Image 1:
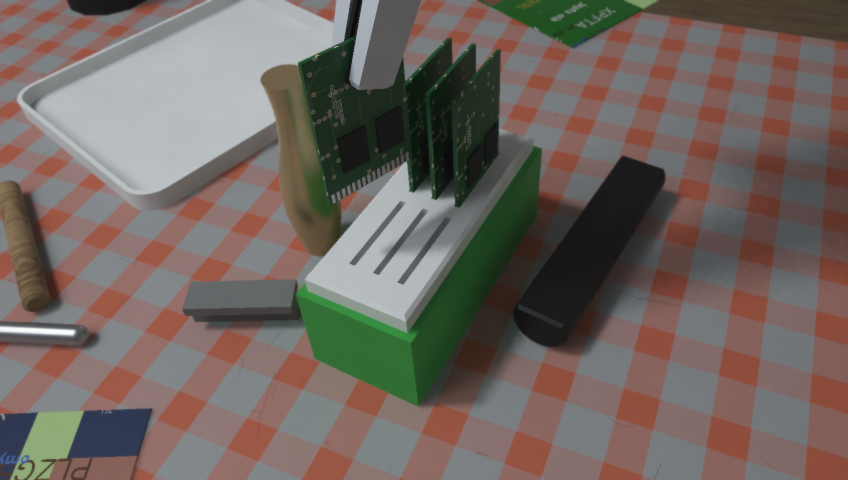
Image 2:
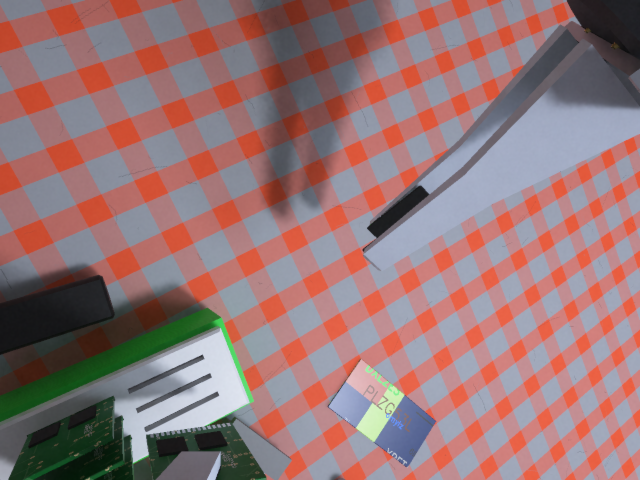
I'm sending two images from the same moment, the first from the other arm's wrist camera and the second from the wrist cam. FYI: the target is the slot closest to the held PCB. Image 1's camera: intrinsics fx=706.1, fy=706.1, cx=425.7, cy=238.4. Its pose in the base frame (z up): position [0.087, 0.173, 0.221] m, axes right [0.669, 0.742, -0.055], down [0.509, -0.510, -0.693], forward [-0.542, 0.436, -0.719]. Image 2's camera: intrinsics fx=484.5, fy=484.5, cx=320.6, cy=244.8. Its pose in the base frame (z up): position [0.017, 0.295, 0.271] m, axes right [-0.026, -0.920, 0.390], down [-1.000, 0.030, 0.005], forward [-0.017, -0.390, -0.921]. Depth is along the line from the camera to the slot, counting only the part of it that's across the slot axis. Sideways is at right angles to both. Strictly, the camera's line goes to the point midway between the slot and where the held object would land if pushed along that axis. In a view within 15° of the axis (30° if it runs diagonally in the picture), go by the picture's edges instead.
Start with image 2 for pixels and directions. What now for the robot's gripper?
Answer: Roll the held PCB 21° counterclockwise, as seen from its tail end. Then guide it straight in.

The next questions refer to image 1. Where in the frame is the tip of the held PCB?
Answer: (371, 180)

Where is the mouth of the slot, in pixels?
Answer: (378, 231)

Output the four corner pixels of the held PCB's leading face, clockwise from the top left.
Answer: (327, 203), (409, 156), (412, 158), (330, 206)

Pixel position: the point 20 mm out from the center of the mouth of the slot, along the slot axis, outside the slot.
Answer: (372, 189)

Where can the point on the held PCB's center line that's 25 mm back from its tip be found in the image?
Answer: (362, 118)

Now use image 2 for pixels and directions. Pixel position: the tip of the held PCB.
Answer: (190, 430)

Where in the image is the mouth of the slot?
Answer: (182, 411)

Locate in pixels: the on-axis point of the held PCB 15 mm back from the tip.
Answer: (195, 444)

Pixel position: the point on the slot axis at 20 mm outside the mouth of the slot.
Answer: (188, 426)

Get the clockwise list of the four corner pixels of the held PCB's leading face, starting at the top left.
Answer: (146, 434), (231, 422), (231, 426), (146, 438)

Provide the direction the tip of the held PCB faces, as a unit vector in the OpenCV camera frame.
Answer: [-0.39, -0.01, 0.92]

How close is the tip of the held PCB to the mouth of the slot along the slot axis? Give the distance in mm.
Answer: 23.9 mm

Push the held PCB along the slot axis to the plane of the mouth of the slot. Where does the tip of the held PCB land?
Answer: (182, 411)

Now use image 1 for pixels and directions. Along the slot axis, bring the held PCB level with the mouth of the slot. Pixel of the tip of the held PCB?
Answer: (378, 231)

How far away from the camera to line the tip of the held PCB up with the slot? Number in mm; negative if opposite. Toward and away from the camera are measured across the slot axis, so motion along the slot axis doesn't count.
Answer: 0.0

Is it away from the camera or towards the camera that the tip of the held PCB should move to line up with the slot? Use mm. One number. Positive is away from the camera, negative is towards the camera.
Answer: 0.0
